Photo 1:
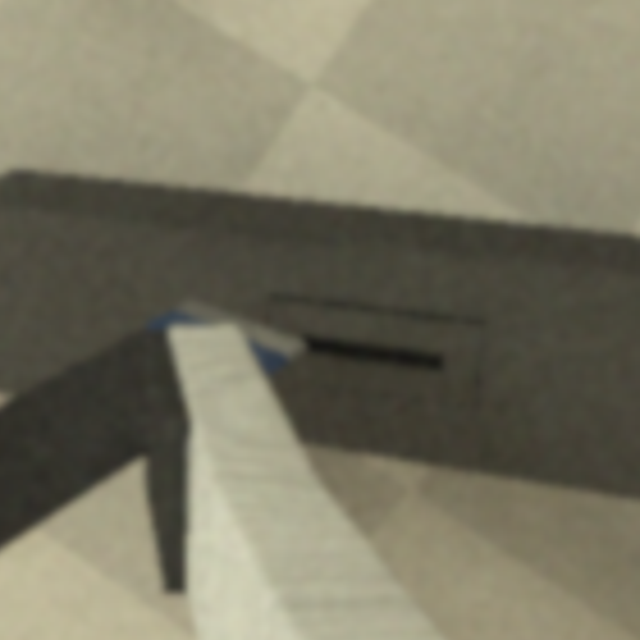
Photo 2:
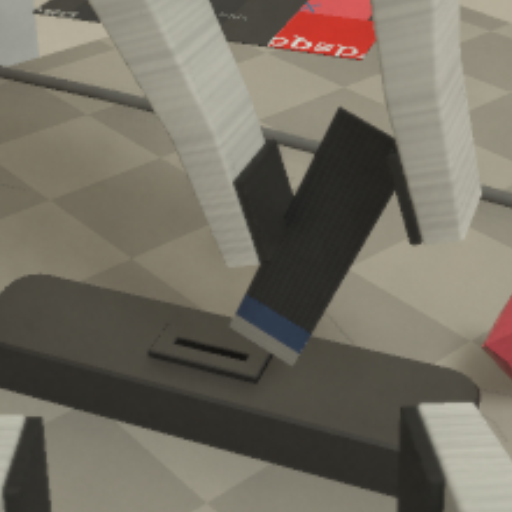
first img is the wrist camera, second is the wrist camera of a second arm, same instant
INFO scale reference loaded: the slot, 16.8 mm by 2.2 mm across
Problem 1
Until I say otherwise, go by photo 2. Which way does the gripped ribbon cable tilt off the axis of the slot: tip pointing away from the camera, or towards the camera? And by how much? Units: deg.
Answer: 10° away
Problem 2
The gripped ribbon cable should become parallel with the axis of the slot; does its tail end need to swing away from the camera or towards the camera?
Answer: Away
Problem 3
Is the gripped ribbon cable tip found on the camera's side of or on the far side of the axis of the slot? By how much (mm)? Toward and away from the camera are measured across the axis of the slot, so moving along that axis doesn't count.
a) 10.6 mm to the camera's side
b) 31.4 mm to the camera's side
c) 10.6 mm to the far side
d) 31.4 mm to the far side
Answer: a
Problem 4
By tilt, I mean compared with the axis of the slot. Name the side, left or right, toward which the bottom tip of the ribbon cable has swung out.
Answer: left
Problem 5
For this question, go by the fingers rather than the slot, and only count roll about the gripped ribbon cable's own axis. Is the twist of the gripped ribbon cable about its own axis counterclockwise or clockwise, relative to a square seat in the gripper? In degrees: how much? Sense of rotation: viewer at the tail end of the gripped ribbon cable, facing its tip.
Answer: 7° clockwise
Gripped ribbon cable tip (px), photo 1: x=247, y=324
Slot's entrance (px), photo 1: x=370, y=353
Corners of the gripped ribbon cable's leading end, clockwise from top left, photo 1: x=192, y=299, x=306, y=343, x=305, y=351, x=191, y=306
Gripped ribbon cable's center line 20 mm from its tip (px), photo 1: x=150, y=381
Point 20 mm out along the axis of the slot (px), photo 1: x=354, y=433
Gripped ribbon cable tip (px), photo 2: x=261, y=345
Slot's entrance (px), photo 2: x=210, y=348
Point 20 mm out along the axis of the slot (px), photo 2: x=210, y=273
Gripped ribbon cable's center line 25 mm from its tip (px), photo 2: x=306, y=261
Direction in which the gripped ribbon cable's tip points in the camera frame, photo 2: [-0.31, 0.69, 0.66]
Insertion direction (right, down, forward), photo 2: [0.01, 0.83, 0.55]
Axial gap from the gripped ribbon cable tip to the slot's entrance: 9.4 mm
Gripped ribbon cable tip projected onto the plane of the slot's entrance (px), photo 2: x=260, y=380
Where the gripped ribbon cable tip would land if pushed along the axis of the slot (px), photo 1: x=259, y=293
